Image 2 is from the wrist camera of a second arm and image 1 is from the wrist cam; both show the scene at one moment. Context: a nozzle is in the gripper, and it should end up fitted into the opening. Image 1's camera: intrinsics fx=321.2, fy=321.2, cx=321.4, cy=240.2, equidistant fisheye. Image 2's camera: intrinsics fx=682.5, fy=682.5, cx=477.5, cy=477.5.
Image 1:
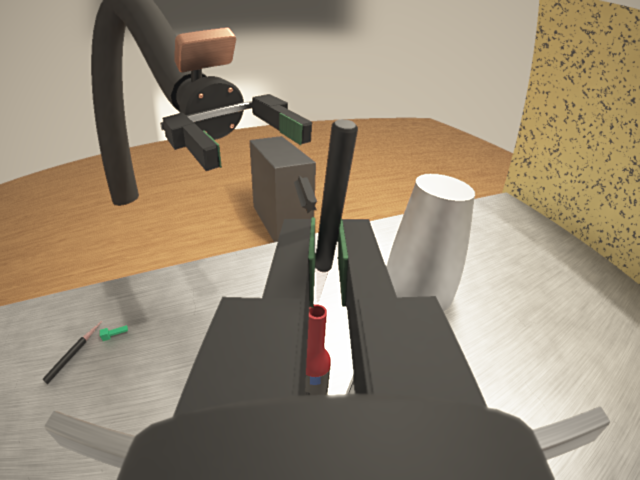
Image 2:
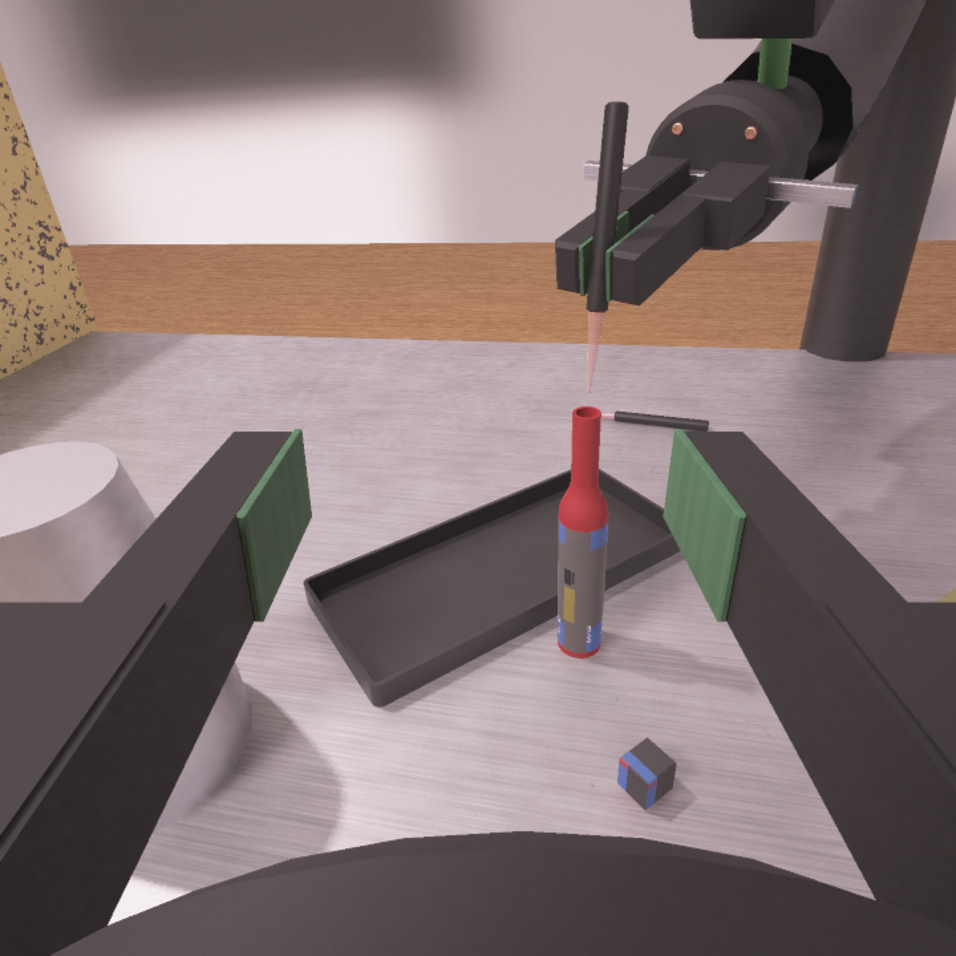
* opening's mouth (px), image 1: (317, 311)
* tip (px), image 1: (317, 302)
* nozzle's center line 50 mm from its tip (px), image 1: (327, 241)
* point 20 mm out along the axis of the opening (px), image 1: (318, 285)
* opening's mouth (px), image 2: (586, 412)
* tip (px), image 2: (588, 392)
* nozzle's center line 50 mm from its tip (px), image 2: (601, 266)
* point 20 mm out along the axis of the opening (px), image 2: (588, 368)
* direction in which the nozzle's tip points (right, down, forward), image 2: [-0.04, 0.94, 0.34]
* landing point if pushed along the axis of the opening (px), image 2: (588, 411)
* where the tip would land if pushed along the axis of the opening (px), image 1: (317, 312)
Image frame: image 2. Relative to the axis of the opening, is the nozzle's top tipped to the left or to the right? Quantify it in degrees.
right, 4°
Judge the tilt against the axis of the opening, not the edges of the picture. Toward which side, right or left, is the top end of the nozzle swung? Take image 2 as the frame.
right
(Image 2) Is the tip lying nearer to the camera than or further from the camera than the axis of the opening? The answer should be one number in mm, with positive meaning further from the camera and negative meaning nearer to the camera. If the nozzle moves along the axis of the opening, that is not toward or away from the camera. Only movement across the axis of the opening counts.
+1.1
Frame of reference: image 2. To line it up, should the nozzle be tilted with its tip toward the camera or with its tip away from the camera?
Tilt it 13° with its tip away from the camera.
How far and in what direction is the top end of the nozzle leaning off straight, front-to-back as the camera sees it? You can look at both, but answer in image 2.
13° away from the camera
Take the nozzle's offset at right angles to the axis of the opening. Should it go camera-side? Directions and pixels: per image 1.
No.
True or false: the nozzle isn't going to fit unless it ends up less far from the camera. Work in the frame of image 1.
False
